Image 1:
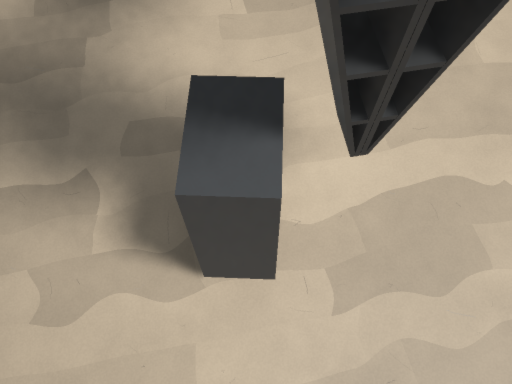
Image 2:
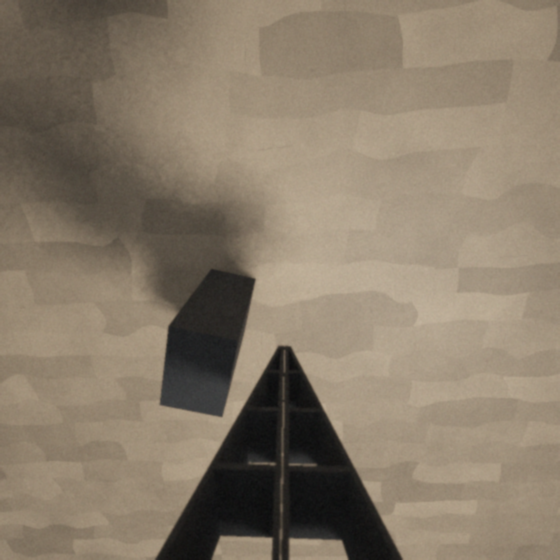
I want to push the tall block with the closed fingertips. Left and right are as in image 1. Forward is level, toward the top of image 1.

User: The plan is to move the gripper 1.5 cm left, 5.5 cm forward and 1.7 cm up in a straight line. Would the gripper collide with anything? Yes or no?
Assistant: No
